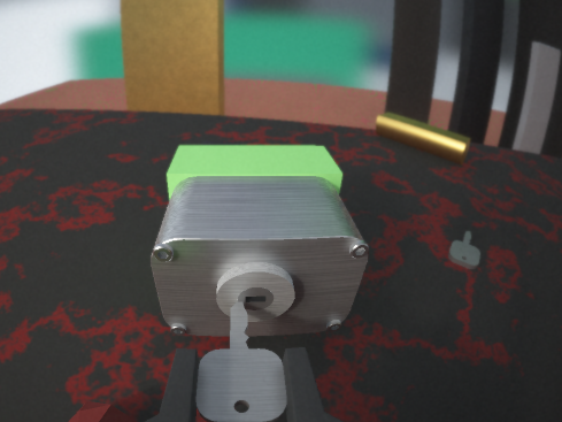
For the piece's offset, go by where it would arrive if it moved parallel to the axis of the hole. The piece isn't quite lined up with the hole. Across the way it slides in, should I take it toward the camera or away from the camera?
toward
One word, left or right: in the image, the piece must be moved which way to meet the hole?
right
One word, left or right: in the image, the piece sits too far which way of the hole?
left
